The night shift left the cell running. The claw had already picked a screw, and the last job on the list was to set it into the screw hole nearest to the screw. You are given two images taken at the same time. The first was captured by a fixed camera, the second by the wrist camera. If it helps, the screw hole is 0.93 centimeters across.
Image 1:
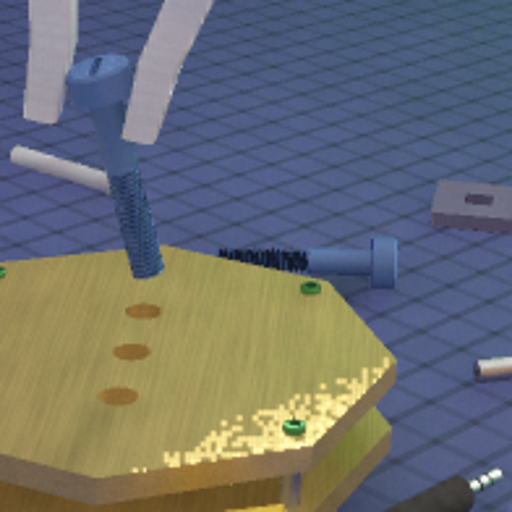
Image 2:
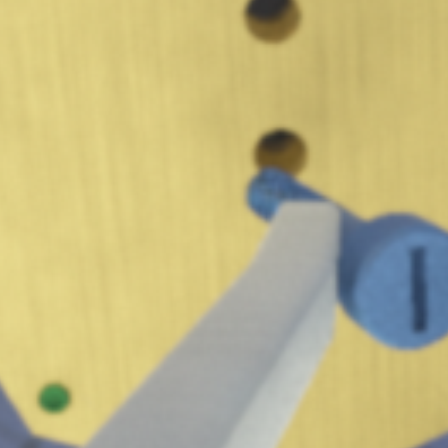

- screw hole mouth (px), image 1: [131, 351]
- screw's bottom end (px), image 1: [148, 272]
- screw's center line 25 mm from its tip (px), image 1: [124, 178]
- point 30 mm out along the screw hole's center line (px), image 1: [137, 234]
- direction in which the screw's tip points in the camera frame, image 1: [0.17, 0.95, 0.27]
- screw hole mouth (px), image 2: [280, 155]
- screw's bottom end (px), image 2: [269, 193]
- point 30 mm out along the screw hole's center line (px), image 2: [294, 211]
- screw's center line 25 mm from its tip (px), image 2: [328, 231]
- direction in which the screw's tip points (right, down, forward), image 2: [-0.41, -0.25, 0.88]
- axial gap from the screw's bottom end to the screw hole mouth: 20.6 mm
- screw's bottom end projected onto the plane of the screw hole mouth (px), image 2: [261, 155]
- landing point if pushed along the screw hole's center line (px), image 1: [144, 352]
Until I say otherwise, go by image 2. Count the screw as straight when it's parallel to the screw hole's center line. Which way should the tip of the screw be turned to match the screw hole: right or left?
Right
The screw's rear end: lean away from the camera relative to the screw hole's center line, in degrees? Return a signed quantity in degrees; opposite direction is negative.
-1
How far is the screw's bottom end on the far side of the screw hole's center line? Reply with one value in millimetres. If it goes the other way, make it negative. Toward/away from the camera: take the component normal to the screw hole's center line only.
-0.6
